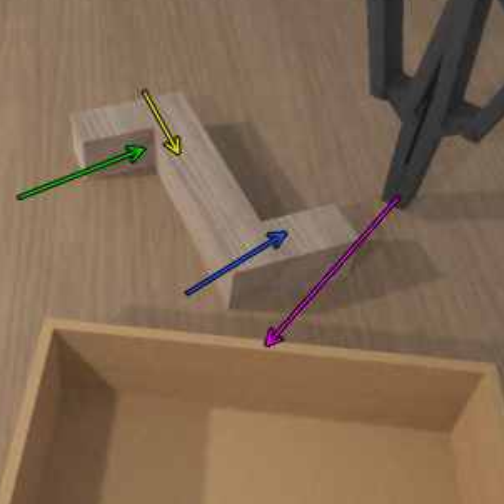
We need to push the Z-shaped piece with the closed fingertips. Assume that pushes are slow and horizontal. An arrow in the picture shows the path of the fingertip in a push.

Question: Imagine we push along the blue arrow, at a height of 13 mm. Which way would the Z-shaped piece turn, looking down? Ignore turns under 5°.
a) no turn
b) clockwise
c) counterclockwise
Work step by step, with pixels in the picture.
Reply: The push goes from [187, 293] to [284, 233].
In the picture, it goes mostly right.
The center of mass is at [202, 191].
The push's line passes below the center of mass.
Pushing right, below the center of mass, turns it counterclockwise.
Answer: c
